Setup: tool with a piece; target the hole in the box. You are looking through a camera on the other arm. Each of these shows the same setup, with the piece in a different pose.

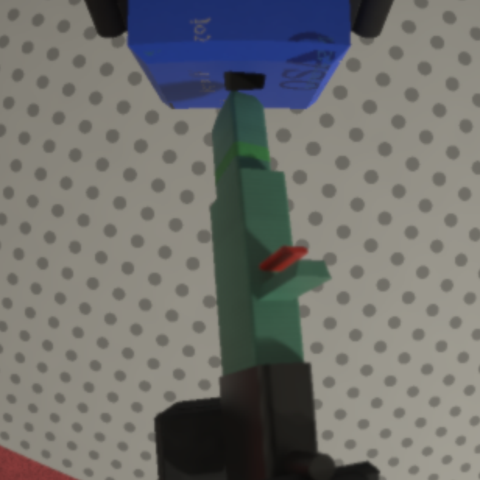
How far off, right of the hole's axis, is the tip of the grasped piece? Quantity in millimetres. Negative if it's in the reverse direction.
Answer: -1
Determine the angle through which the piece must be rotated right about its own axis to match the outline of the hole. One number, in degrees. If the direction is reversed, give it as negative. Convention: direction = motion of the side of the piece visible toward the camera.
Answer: -19
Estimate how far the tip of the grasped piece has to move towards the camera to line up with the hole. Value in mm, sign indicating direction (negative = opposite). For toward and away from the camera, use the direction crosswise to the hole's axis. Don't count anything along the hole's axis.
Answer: 2

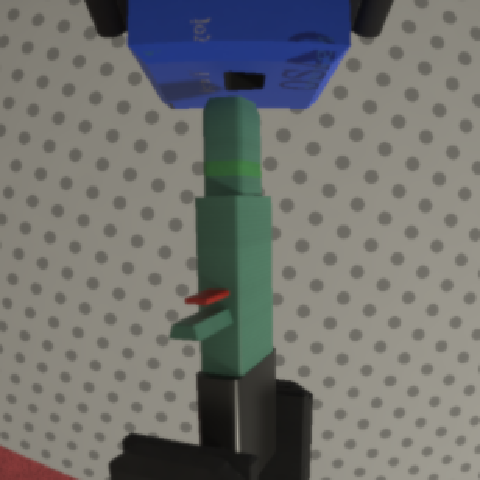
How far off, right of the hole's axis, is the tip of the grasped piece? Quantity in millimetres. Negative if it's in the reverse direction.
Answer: -1
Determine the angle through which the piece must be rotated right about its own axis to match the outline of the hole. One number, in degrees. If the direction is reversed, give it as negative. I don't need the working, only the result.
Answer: 22
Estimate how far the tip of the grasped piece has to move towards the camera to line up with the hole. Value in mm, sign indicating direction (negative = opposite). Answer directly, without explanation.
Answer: 0

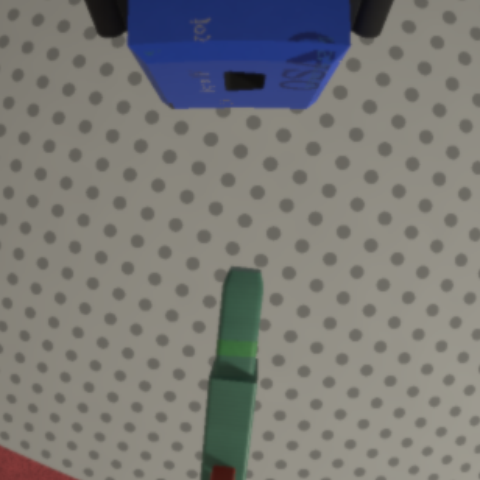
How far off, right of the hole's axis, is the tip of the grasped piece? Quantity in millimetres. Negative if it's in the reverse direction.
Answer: 0
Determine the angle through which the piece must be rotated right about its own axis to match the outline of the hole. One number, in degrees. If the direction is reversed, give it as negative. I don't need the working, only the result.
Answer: 2
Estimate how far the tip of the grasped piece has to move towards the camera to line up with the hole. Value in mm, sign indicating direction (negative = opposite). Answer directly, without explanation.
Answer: -3
